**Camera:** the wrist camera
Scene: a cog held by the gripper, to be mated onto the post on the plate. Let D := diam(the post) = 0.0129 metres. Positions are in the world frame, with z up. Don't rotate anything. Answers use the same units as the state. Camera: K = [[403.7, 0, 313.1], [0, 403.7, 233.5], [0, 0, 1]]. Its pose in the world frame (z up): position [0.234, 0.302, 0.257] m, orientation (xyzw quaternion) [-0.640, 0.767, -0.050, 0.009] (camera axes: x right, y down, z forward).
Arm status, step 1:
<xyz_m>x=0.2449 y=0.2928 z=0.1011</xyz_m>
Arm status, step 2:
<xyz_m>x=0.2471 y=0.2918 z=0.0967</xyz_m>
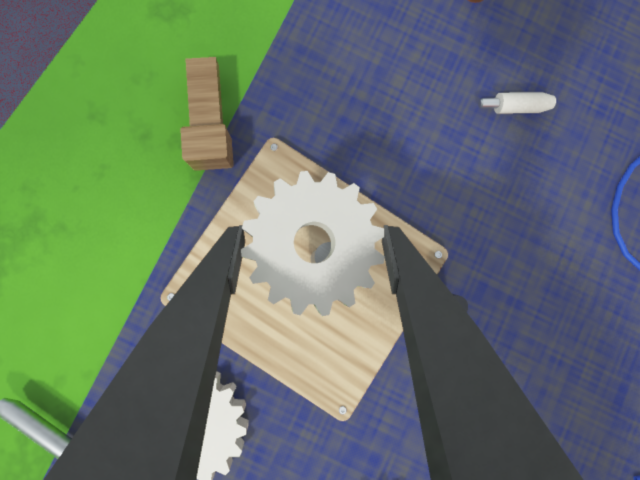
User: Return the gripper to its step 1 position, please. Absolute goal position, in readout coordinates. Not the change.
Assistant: x=0.2449 y=0.2928 z=0.1011
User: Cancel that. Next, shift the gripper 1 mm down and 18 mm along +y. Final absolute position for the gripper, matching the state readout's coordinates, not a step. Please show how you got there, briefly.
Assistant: Now at x=0.2471 y=0.2918 z=0.0967
Move by x=0.0000 y=0.0180 z=-0.0010
x: 0.2471 + 0.0000 = 0.2471
y: 0.2918 + 0.0180 = 0.3098
z: 0.0967 - 0.0010 = 0.0957
So: x=0.2471 y=0.3098 z=0.0957
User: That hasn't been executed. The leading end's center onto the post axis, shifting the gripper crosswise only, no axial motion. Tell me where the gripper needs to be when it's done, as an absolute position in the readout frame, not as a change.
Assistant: x=0.2409 y=0.2849 z=0.0967
